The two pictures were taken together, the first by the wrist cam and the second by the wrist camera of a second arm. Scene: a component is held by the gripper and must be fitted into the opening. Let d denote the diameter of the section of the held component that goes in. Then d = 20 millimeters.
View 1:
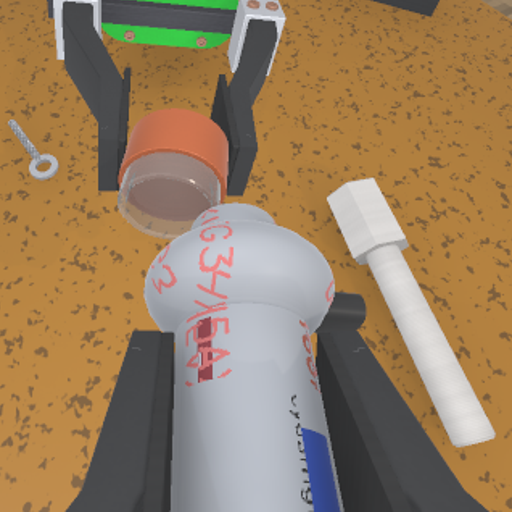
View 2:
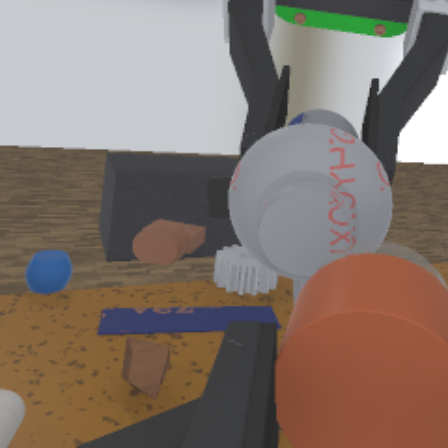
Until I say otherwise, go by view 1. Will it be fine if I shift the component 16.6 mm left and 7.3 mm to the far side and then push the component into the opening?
Not yet. Tilt the component's rear end 5.7° left, pivoting on its tip. Then make that move, and slide it straight in.
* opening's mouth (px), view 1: (167, 210)
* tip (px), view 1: (233, 229)
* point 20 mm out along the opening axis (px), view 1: (155, 279)
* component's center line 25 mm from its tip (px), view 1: (241, 337)
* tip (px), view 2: (304, 235)
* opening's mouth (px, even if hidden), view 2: (378, 305)
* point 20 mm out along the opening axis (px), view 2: (382, 253)
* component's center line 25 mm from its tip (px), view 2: (312, 188)
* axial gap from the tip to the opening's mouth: 9.0 mm
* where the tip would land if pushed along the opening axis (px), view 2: (295, 256)
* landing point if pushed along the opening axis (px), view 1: (234, 199)
